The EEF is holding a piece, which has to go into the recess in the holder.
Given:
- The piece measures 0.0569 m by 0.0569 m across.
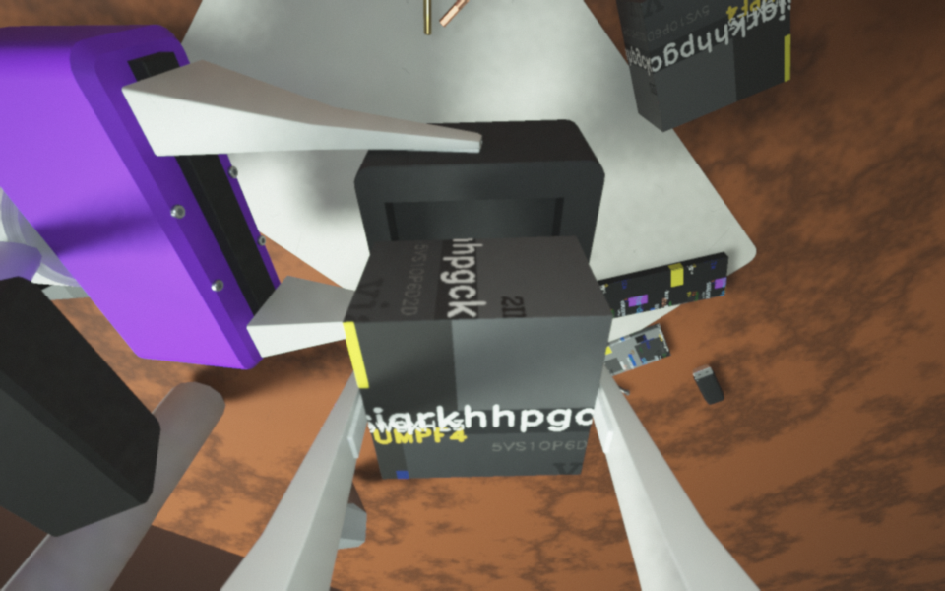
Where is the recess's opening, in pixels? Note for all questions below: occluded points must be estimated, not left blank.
(475, 272)
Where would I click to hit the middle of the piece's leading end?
(477, 318)
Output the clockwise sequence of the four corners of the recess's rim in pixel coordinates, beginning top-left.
(384, 202), (564, 197), (548, 326), (407, 330)
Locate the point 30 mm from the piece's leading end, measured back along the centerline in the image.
(479, 388)
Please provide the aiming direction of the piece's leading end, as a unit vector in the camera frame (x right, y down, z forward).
[-0.01, -0.57, 0.82]
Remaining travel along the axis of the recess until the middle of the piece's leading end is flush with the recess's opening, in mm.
24.3 mm
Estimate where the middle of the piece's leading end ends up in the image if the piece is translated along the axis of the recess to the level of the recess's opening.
(476, 272)
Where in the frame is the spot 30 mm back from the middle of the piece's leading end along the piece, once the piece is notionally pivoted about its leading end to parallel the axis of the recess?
(479, 395)
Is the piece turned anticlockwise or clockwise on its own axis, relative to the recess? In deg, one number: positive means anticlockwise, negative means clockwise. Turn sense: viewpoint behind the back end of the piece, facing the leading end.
0
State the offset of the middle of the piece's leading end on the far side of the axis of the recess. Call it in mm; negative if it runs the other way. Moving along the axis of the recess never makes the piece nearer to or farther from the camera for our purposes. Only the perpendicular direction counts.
0.2
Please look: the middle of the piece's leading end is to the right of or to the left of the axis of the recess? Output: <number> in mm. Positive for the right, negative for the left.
0.0
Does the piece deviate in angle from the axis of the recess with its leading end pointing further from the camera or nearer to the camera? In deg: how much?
Further, 6°
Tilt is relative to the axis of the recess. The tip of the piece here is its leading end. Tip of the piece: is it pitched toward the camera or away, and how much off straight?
Away, 6°
